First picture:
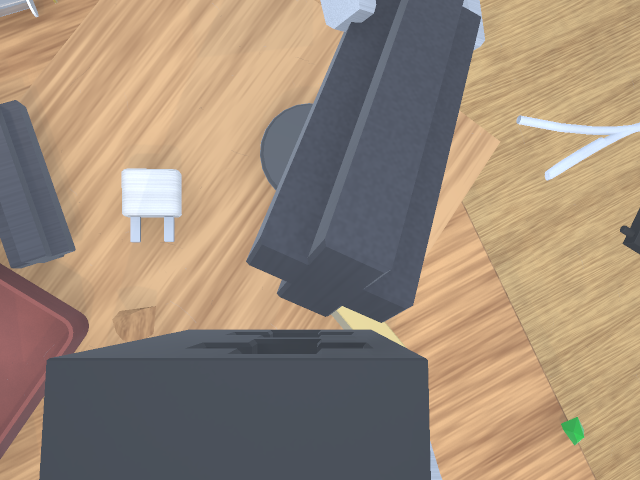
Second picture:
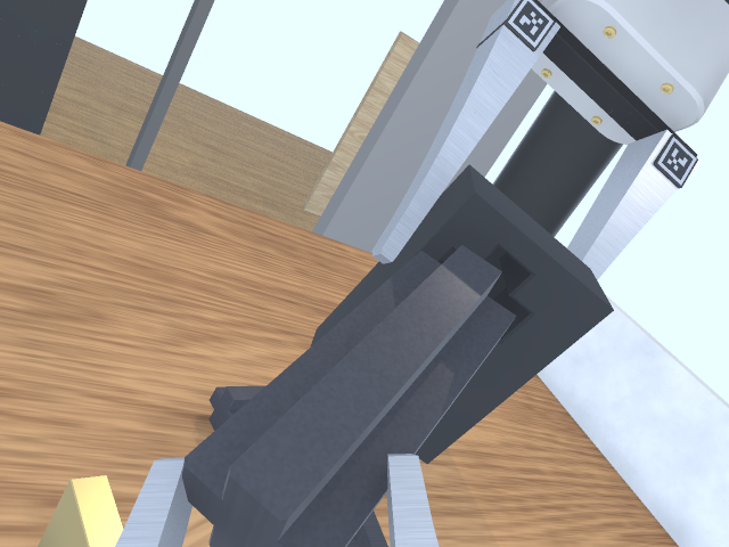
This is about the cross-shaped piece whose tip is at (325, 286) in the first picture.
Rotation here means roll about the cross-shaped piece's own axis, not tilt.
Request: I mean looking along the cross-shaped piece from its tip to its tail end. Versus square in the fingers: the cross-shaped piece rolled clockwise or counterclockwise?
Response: Counterclockwise
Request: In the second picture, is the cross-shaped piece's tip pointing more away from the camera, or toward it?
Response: Away
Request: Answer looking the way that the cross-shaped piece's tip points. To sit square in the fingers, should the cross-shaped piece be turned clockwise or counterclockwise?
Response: Counterclockwise
